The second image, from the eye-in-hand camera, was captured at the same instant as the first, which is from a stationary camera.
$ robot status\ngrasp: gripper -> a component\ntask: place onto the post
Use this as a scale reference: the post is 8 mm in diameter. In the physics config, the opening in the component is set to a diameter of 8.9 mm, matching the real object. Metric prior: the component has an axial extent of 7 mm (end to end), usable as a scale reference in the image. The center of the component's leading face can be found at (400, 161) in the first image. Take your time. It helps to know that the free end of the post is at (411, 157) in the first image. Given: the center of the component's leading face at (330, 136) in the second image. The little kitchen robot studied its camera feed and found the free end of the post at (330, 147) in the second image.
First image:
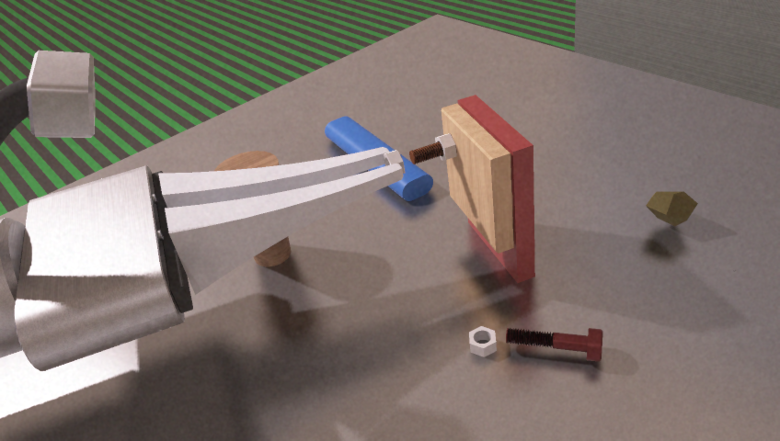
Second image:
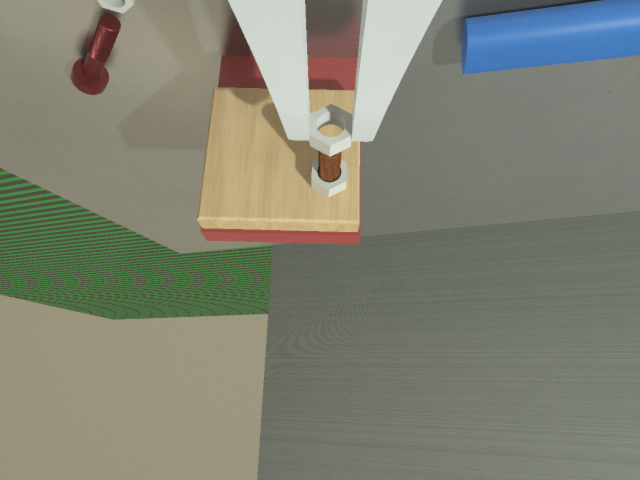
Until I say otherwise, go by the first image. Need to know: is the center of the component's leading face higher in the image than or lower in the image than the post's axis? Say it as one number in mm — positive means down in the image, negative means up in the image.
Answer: 0.0

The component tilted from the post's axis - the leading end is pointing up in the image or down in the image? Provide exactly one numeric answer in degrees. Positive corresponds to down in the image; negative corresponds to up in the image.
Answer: 0

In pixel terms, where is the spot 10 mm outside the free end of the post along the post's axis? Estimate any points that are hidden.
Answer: (394, 163)

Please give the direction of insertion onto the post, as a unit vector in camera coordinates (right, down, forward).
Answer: [0.93, -0.31, 0.20]

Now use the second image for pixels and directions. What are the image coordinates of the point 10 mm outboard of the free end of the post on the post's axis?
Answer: (330, 131)

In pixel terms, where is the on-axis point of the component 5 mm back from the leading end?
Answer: (330, 127)

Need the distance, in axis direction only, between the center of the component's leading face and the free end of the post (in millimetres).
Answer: 6.8 mm

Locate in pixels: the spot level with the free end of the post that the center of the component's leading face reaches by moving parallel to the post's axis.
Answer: (330, 147)

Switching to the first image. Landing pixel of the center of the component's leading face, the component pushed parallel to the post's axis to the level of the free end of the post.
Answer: (411, 157)

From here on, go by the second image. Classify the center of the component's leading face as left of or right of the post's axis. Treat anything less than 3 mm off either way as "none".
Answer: none

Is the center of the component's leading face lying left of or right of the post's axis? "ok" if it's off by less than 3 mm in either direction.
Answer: ok
